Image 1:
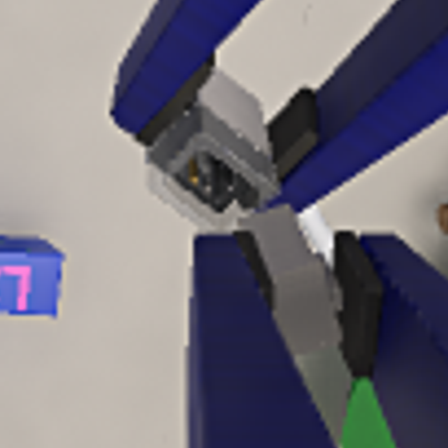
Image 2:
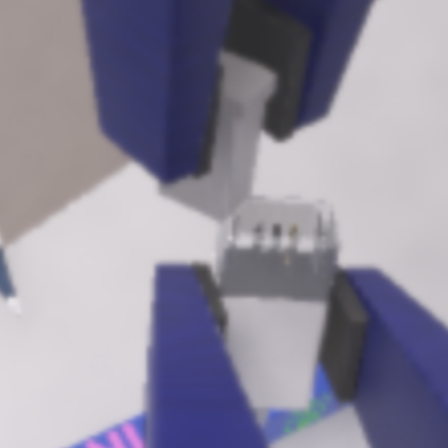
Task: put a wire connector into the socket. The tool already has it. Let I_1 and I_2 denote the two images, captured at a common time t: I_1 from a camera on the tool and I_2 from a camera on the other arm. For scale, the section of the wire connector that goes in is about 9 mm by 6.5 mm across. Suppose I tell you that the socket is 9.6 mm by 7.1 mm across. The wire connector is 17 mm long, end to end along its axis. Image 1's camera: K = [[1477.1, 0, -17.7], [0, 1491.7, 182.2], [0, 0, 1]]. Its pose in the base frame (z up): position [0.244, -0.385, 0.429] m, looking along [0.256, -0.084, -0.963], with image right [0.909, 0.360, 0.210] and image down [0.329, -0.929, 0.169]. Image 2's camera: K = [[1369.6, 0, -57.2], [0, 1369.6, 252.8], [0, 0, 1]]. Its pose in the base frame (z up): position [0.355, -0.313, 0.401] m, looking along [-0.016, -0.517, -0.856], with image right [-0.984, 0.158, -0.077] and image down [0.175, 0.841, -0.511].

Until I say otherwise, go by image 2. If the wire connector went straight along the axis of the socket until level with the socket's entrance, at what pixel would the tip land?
[201, 215]

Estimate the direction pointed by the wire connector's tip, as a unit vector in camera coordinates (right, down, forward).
[0.03, 0.75, 0.66]

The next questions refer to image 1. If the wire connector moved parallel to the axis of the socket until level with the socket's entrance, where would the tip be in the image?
[269, 231]

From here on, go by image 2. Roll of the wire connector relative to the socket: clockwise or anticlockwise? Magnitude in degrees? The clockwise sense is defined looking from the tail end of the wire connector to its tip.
clockwise, 33 degrees

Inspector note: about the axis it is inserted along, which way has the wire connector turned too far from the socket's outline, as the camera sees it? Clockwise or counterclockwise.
clockwise

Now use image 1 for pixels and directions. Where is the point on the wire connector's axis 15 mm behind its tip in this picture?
[297, 303]

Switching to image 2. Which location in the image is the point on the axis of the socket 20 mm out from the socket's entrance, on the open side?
[305, 60]

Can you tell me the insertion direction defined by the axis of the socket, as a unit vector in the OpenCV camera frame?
[0.00, 0.82, 0.57]

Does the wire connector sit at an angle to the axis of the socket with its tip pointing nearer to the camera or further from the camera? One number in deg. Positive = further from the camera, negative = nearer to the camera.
+7

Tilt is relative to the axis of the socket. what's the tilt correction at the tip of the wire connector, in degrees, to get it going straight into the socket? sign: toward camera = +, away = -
+7°

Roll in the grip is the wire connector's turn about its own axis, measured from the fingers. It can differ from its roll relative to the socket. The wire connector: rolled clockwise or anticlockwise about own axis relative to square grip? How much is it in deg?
anticlockwise, 19 degrees

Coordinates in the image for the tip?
[203, 195]

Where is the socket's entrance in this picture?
[279, 218]

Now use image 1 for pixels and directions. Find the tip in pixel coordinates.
[271, 242]

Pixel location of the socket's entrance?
[213, 190]

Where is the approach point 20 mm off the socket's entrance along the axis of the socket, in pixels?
[224, 282]
